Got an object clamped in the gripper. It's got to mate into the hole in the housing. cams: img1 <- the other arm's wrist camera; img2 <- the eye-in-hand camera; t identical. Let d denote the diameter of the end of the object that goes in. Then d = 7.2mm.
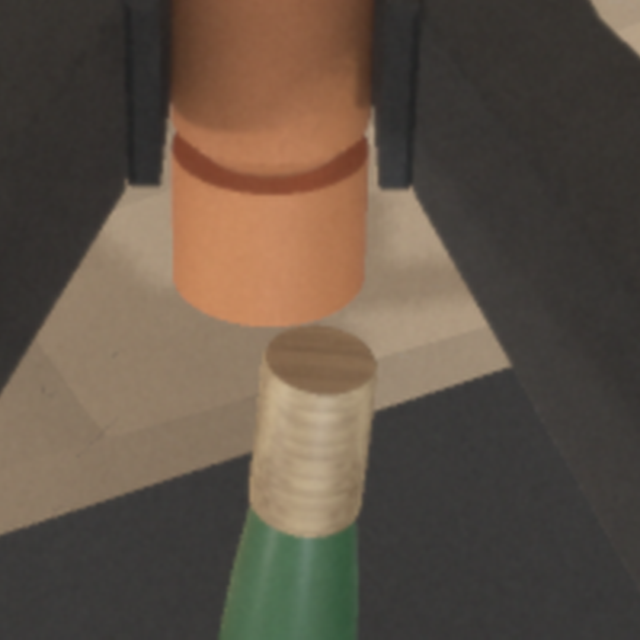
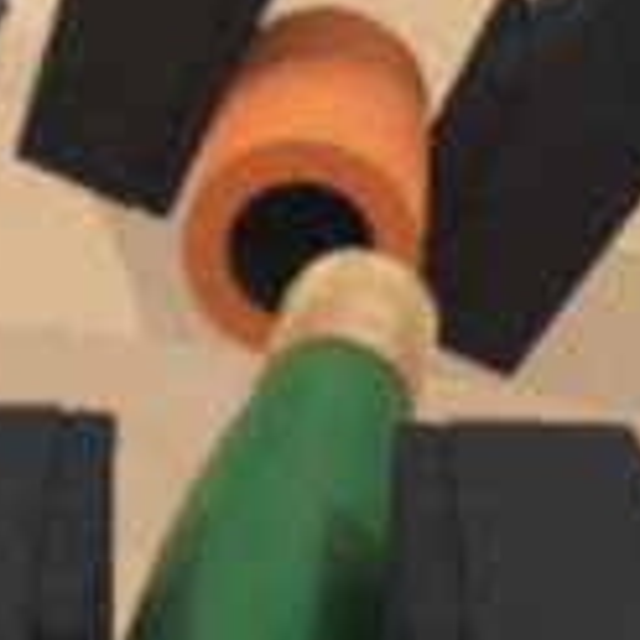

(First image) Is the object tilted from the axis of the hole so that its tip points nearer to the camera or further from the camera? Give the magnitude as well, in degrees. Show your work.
Tip at (320, 359)
20 mm back along its center line: (291, 611)
If it were straight, that would be at (313, 619)
The difference has a component of 6.4 px further from the camera
At about 11.28 px/mm, that's 6.4 / 11.28 = 0.6 mm
Its back end leans asin(0.6 / 20) = 2° that way, so its tip points nearer to the camera
Answer: 2° nearer
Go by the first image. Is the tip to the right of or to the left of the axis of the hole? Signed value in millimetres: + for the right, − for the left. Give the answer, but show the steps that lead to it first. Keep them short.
Tip at (320, 359), hole at (268, 270)
Gap along the axis ≈ 6.0 mm
Pushed straight in, it lands at (323, 275)
Its miss has a component of 54.5 px to the right
Scale that way ≈ 16.59 px/mm
Offset = 54.5 / 16.59 = 3.3 mm
Answer: 3.3
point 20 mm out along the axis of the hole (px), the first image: (264, 539)
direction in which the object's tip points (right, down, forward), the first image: [0.09, -0.93, -0.37]
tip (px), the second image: (360, 320)
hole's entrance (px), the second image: (300, 252)
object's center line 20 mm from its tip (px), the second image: (301, 507)
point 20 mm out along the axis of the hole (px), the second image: (271, 424)
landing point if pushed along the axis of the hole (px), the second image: (365, 272)
